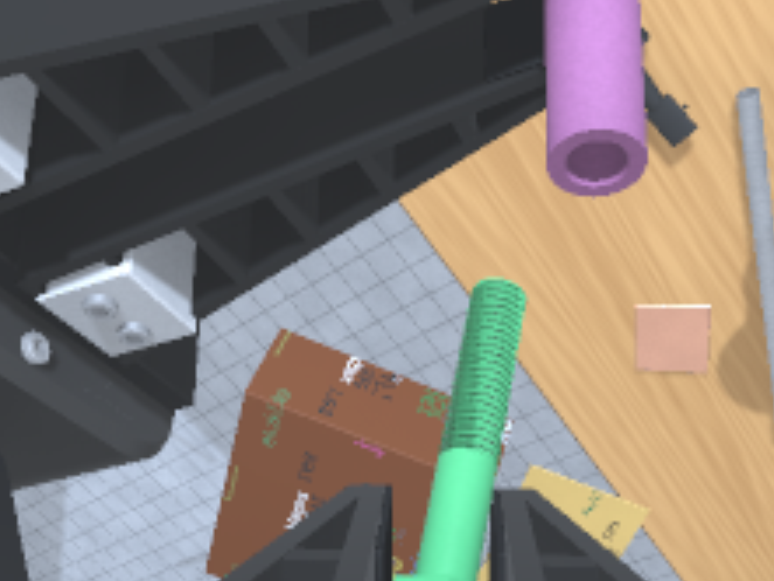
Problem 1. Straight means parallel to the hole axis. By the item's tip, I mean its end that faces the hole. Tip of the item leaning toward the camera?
No
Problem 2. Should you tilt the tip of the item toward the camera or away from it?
toward
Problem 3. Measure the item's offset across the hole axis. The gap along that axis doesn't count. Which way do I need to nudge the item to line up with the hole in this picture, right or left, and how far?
Right, 10.5 mm
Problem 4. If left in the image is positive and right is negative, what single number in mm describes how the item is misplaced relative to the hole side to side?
+10.5 mm
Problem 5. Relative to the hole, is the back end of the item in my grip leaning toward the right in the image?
No
